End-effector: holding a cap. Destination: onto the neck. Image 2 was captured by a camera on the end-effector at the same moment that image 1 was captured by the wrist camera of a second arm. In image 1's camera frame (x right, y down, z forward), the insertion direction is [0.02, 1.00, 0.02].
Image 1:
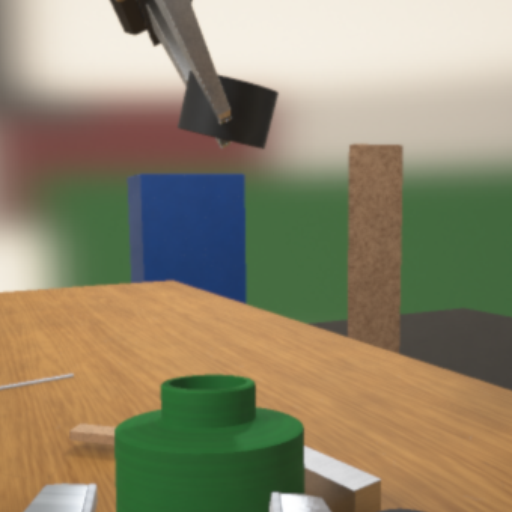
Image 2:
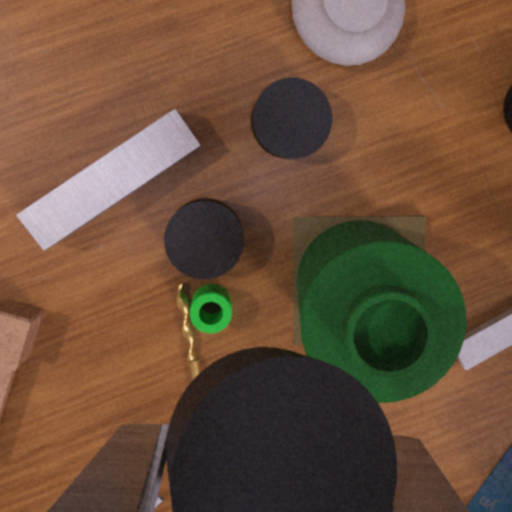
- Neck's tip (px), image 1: [207, 382]
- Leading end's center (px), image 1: [221, 138]
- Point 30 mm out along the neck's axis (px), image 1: [205, 287]
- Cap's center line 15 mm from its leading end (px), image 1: [230, 98]
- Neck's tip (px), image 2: [390, 336]
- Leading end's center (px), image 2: [262, 441]
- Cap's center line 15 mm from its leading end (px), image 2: [280, 464]
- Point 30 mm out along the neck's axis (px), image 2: [410, 369]
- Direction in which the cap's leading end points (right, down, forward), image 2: [-0.25, 0.11, 0.96]
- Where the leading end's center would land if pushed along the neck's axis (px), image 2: [272, 314]
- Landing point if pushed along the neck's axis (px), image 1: [226, 363]

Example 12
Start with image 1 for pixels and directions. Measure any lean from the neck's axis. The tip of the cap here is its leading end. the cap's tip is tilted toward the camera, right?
no

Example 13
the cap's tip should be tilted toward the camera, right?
yes

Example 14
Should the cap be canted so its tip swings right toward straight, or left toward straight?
Right

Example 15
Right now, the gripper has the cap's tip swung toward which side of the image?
Left

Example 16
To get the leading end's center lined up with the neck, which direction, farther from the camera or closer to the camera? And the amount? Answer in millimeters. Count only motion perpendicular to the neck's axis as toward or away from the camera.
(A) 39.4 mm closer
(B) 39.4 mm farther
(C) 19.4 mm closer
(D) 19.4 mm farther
A

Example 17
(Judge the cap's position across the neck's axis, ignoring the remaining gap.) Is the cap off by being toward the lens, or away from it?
Away from the lens, 39.4 mm.
